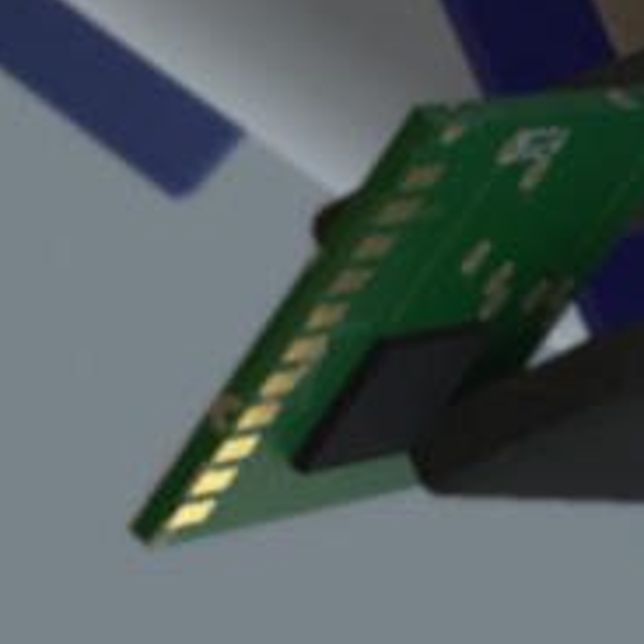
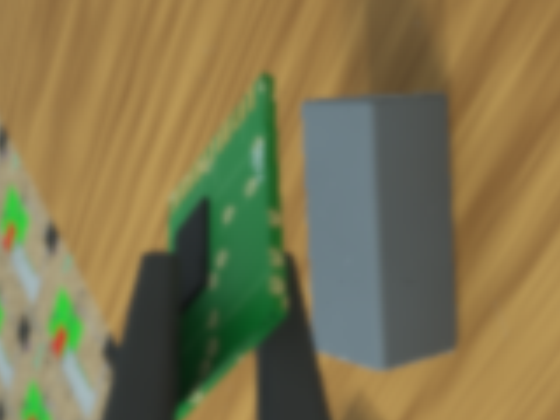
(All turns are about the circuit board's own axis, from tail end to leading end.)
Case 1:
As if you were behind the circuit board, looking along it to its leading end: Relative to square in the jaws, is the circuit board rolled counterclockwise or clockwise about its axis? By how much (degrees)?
clockwise, 28°
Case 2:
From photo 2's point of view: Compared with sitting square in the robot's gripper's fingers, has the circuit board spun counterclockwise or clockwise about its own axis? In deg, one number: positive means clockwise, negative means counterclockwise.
28
